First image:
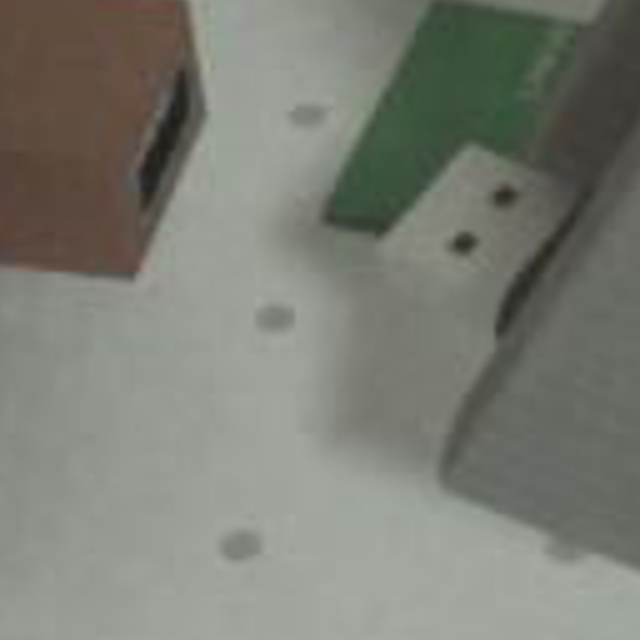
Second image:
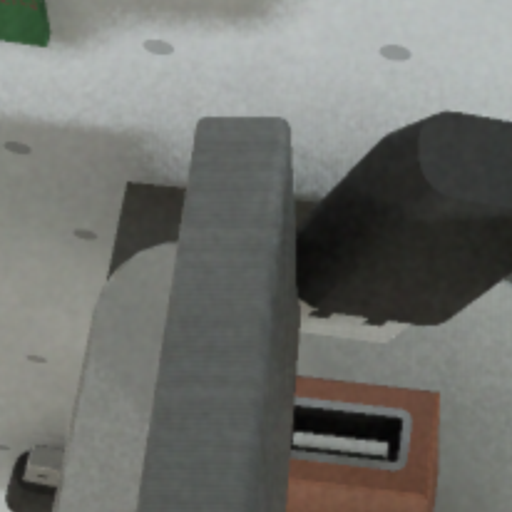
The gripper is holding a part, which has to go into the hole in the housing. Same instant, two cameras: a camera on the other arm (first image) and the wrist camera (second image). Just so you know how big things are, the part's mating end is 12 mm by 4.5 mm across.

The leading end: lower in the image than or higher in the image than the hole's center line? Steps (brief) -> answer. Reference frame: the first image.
Leading end at [426, 213], hole at [163, 138]
Gap along the axis ≈ 19.4 mm
Pushed straight in, it lands at [178, 184]
Its miss has a component of 43.5 px down in the image
Scale that way ≈ 13.58 px/mm
Offset = 43.5 / 13.58 = 3.2 mm
Answer: Lower

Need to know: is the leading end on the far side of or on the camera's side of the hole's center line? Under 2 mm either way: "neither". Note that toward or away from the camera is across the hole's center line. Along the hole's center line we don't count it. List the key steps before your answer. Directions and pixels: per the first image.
The first image: leading end at [426, 213], hole at [163, 138]
The second image: leading end at [327, 313], hole at [341, 433]
Let g be the gap along the axis, d the offset away from the first image's camera, and s the offset downward in the first image
s ≈ 3.2 mm
In the first image it looks 19.8 mm out along the axis: 0.95 g + 0.3 d = 19.8
In the second image it looks 11.2 mm out along the axis: 0.3 g + 0.8 d + 0.51 s = 11.2
Solving: g = 19.4 mm, d = 4.7 mm
Answer: Far side

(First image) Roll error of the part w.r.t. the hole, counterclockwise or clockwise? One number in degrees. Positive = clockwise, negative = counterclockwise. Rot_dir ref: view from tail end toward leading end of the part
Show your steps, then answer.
Across its leading end, its midline runs from [379, 266] to [472, 161]
Matched to the hole, that would run from [378, 259] to [473, 168]
So it's rolled about 7° counterclockwise
Answer: -7

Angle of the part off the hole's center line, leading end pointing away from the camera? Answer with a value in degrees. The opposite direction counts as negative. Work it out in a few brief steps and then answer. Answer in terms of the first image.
If it were straight, the part would be seen about 77° from end-on
It's seen about 61° from end-on
Its tail end leans 77 - 61 = 16° towards the camera, so its leading end points away from the camera
Answer: +16

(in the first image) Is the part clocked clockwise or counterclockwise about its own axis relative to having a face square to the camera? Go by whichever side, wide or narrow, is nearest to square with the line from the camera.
Clockwise

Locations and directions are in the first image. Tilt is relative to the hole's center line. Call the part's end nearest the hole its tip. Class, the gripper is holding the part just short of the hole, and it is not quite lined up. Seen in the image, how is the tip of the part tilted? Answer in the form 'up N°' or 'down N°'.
up 15°

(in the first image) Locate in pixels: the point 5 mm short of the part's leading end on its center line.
[480, 237]

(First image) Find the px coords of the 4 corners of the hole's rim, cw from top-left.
[183, 60], [191, 110], [144, 218], [135, 168]

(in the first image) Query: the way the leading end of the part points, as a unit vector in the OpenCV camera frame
[-0.83, -0.42, 0.36]

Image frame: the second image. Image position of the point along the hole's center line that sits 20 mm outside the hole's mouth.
[332, 367]

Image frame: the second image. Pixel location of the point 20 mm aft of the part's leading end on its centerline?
[407, 243]

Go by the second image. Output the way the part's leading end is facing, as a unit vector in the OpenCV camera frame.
[-0.36, 0.35, 0.86]

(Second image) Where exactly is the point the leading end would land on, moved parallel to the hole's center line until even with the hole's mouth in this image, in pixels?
[336, 380]
